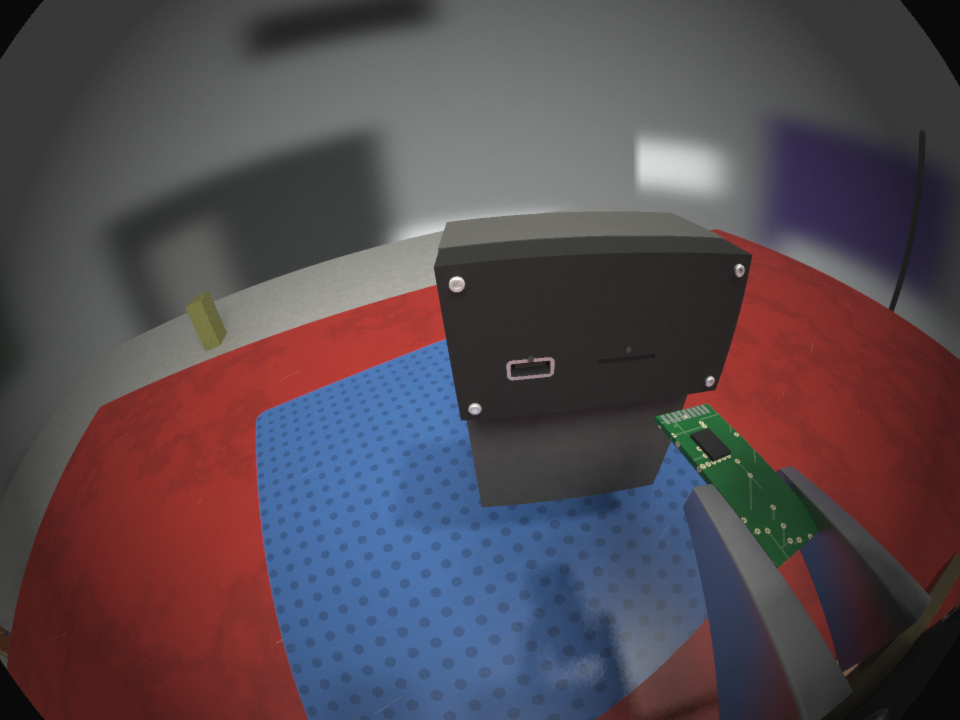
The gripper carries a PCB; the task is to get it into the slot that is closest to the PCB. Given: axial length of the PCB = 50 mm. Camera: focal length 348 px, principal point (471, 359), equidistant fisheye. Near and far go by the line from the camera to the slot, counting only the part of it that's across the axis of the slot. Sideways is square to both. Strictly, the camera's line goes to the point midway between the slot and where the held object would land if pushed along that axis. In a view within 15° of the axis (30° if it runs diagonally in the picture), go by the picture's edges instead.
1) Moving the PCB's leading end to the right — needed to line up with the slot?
No

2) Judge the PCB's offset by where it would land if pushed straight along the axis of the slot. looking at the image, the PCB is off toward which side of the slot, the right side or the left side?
the right side

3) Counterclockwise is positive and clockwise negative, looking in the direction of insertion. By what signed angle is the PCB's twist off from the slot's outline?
-7°

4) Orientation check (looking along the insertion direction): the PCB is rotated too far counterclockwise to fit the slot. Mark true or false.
False

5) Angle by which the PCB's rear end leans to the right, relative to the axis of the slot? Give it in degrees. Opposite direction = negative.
11
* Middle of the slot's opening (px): (626, 359)
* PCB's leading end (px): (681, 411)
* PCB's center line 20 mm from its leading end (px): (727, 459)
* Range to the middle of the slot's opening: 11.7 cm
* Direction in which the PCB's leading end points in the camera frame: [-0.19, -0.49, 0.85]

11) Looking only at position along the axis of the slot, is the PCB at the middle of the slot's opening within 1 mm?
No
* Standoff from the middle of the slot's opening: 27.0 mm
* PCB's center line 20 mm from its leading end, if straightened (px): (713, 466)
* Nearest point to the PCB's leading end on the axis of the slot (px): (659, 416)
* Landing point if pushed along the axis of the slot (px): (646, 356)
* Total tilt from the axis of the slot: 12 degrees
